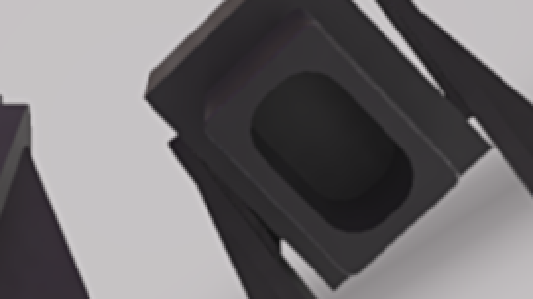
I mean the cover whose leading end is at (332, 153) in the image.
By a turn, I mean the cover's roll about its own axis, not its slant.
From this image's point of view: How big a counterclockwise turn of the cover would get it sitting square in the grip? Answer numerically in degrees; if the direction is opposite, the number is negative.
-7
